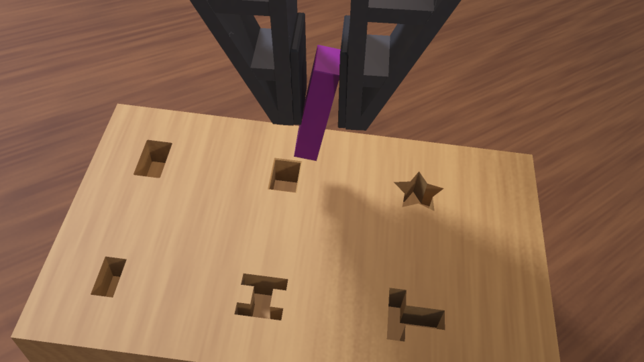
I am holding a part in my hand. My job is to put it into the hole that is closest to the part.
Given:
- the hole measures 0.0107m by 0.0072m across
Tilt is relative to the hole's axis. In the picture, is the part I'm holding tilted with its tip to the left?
Yes

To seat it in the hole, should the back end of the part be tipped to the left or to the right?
left

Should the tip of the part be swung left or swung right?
It should be swung right.

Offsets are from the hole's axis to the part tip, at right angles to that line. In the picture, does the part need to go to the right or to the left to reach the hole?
It needs to go to the left.
